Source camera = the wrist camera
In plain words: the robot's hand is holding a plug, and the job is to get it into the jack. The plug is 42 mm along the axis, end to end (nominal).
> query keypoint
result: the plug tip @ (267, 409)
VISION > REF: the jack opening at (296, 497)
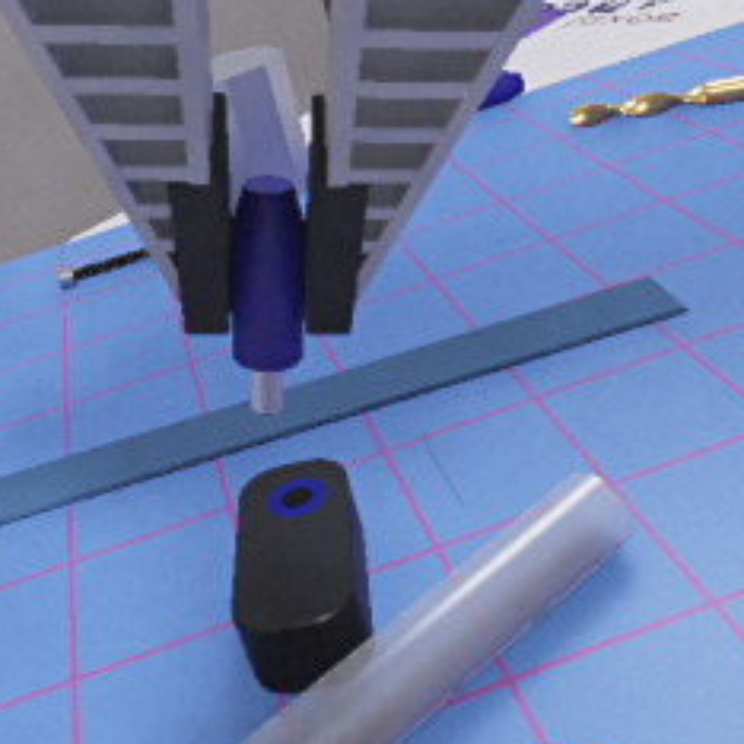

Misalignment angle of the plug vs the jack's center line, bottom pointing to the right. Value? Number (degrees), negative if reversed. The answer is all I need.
-16
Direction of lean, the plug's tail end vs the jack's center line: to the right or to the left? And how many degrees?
right, 16 degrees
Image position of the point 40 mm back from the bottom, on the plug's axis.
(268, 193)
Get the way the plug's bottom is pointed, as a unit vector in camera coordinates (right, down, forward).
[-0.02, 0.89, 0.46]
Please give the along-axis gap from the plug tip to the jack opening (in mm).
19.7 mm
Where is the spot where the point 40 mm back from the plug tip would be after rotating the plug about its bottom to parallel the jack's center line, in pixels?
(198, 201)
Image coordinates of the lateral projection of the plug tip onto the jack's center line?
(267, 409)
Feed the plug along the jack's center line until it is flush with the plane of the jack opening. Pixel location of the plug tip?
(296, 497)
